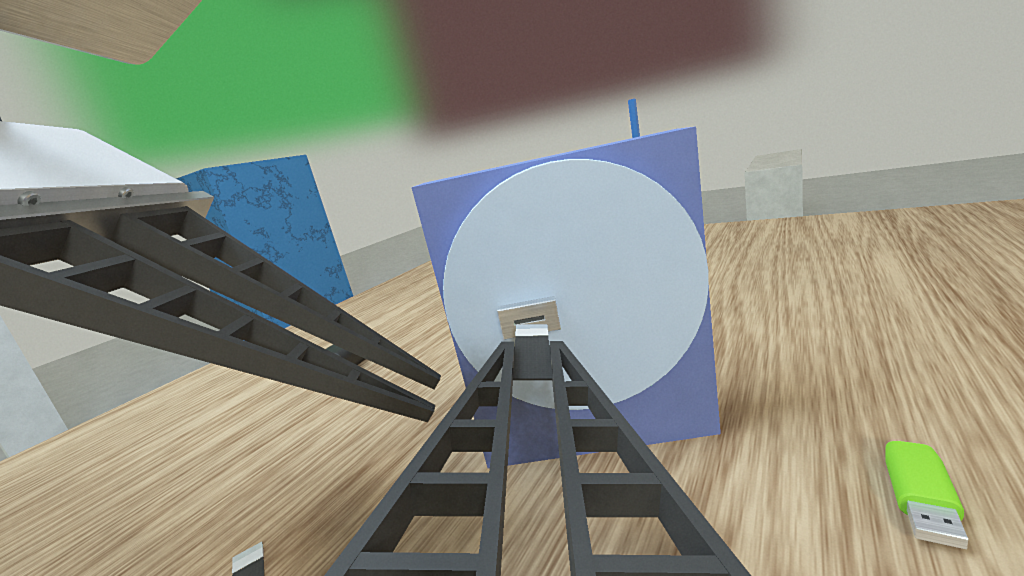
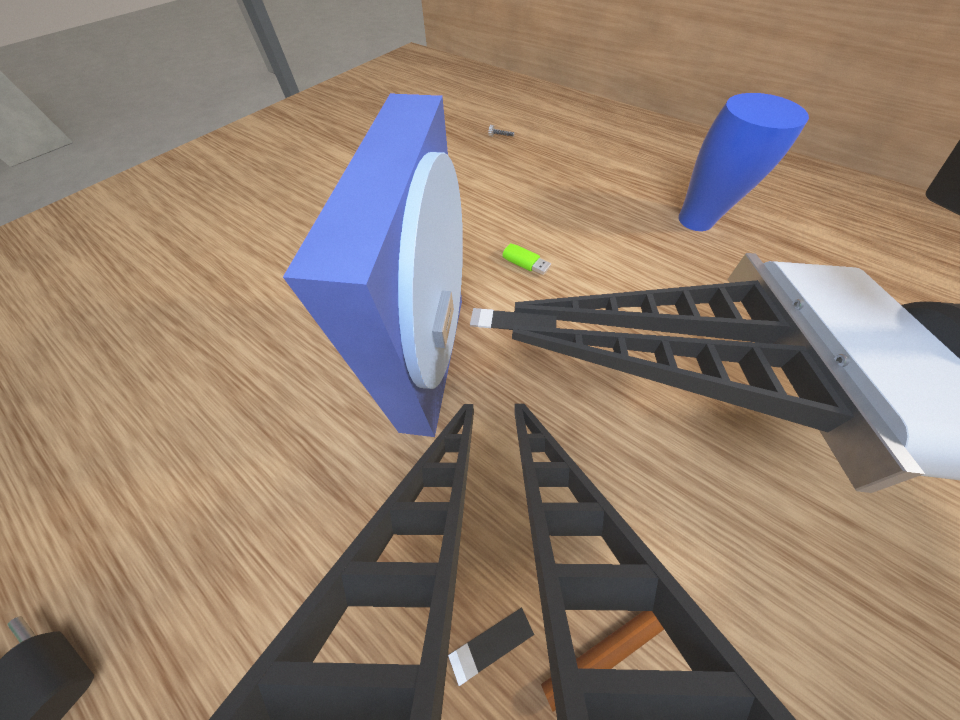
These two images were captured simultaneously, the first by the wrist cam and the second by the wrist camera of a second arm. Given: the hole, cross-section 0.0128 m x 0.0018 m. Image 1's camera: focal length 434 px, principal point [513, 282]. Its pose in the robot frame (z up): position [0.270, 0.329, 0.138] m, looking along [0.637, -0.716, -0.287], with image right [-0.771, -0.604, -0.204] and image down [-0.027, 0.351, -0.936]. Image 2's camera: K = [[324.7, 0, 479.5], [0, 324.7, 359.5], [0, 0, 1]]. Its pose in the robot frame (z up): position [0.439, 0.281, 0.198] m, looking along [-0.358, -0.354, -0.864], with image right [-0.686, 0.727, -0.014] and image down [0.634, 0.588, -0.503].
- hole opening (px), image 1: [529, 320]
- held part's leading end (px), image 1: [531, 325]
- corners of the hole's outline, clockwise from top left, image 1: [513, 321], [543, 315], [544, 319], [514, 324]
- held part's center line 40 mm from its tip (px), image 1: [532, 378]
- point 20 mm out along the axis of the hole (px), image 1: [529, 340]
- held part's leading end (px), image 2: [471, 316]
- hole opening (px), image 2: [448, 319]
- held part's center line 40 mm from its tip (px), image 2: [554, 324]
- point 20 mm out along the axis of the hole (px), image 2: [489, 323]
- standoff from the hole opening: 11 mm
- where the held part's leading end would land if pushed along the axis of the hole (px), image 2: [448, 314]
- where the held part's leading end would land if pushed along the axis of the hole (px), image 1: [531, 315]
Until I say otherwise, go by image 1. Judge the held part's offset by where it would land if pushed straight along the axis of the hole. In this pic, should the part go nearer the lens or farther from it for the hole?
Farther
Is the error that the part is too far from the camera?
No
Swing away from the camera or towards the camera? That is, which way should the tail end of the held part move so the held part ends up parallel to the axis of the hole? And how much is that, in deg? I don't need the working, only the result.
0.0 degrees
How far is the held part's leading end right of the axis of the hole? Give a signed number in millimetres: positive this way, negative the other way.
1
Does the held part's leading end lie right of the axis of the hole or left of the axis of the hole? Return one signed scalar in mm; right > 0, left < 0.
1
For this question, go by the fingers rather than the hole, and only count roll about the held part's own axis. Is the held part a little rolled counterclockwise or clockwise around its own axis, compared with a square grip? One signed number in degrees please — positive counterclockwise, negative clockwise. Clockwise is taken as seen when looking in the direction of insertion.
0.0
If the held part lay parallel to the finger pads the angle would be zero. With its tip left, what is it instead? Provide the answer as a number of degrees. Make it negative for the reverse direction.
0.0
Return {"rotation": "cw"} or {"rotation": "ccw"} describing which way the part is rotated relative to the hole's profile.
{"rotation": "cw"}
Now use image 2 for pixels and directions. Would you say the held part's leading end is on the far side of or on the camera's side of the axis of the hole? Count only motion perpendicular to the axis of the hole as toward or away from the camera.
camera's side
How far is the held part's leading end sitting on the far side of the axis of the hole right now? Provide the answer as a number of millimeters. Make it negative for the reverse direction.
-1
